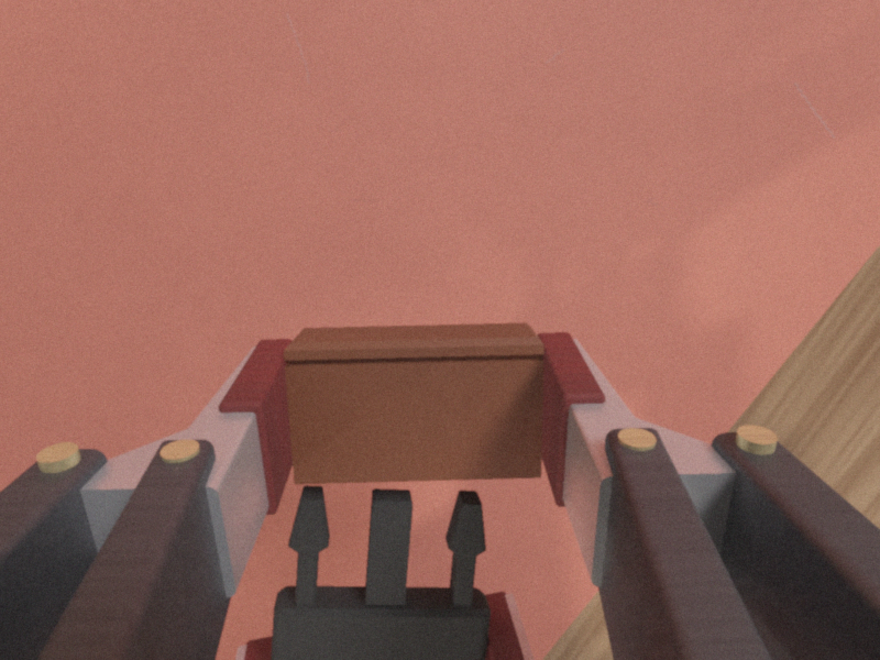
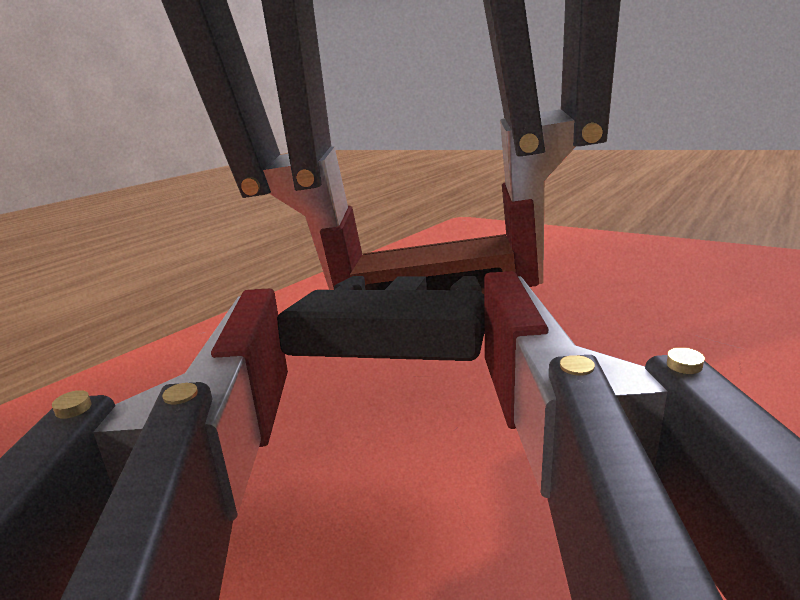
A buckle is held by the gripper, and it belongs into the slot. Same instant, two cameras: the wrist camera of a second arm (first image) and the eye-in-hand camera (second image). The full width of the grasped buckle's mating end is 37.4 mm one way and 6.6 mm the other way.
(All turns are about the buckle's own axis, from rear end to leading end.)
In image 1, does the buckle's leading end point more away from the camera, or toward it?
toward
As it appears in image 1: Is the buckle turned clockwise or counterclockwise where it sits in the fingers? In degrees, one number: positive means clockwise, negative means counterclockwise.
-1
